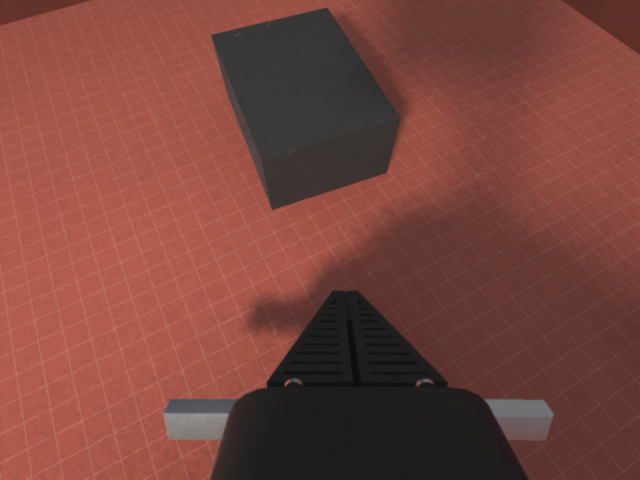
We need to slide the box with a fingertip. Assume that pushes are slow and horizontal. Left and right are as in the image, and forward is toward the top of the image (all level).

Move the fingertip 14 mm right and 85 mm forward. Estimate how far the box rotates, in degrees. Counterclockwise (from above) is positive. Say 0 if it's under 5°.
15
